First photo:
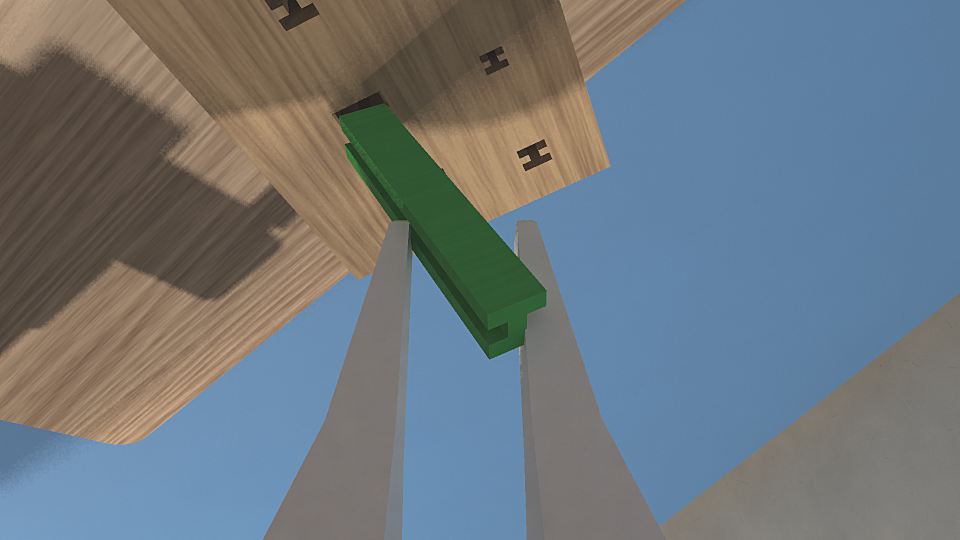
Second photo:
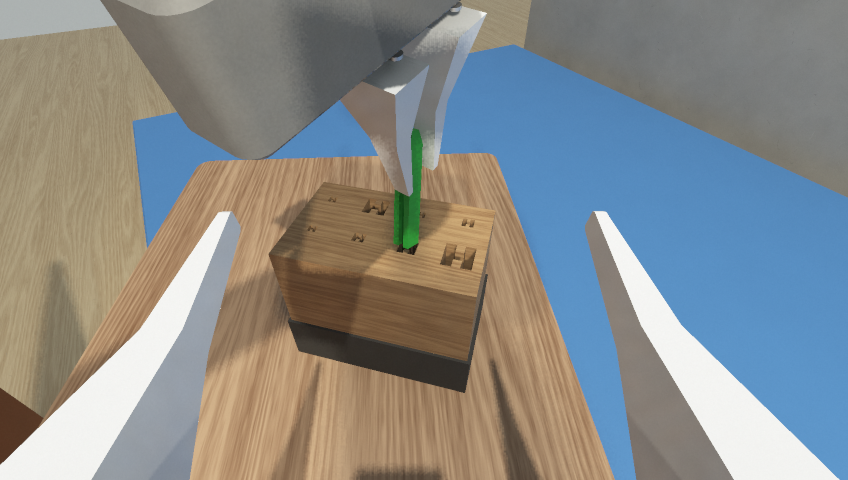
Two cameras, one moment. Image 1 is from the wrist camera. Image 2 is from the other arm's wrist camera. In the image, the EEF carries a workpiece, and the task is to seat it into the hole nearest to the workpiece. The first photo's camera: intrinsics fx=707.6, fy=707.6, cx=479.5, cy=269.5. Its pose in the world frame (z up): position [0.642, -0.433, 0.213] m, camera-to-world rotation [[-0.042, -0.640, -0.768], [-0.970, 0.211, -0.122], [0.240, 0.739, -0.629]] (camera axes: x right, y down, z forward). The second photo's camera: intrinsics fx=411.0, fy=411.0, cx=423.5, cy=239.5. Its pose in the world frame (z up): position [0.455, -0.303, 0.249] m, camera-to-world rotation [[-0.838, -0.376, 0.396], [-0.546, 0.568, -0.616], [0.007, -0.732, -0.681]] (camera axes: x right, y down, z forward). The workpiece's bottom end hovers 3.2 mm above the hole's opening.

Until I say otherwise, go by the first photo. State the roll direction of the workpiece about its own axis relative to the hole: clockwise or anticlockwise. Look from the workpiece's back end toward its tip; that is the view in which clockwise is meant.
clockwise
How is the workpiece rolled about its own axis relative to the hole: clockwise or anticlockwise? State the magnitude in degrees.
21 degrees clockwise
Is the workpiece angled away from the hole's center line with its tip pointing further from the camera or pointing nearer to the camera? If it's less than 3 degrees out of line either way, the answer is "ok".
further
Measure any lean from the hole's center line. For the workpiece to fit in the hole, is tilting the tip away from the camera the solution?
No
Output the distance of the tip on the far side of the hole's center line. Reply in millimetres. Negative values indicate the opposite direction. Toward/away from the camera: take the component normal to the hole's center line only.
-0.3
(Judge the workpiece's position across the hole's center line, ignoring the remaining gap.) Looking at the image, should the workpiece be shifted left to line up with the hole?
No
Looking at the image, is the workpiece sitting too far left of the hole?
Yes
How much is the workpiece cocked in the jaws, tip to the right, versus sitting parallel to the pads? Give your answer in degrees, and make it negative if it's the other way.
-27
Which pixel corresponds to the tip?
(365, 130)
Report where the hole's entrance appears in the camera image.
(368, 121)
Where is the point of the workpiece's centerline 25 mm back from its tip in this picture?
(415, 194)
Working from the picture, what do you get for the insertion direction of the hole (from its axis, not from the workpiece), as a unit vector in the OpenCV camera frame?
[-0.24, -0.74, 0.63]
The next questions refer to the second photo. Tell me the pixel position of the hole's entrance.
(407, 246)
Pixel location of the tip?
(406, 243)
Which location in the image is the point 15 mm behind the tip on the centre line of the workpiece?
(406, 217)
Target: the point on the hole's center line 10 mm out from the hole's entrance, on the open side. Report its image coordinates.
(407, 233)
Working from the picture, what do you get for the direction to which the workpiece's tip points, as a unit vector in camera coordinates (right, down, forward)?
[-0.05, 0.89, 0.46]
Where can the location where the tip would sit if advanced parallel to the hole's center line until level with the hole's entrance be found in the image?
(406, 247)
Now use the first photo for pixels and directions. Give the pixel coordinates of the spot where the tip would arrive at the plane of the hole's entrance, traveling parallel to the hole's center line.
(363, 121)
